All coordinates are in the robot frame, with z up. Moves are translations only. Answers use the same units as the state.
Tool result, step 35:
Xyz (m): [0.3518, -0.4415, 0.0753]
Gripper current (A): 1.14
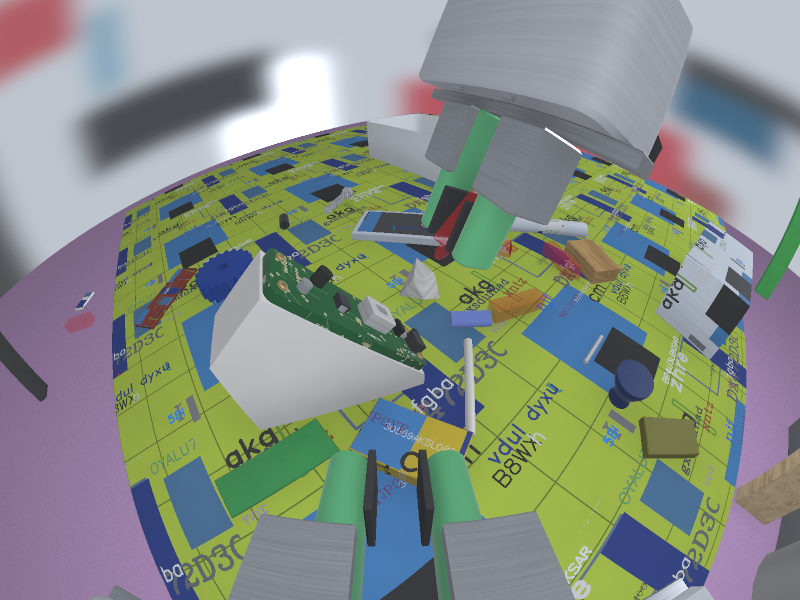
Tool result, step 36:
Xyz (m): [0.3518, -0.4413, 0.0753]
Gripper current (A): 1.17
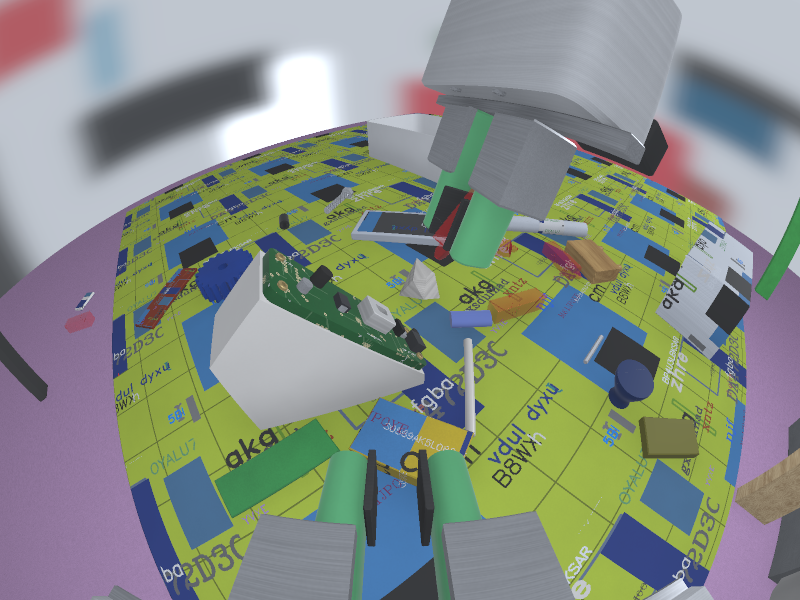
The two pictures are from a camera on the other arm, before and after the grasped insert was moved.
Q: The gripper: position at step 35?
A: [0.3518, -0.4415, 0.0753]
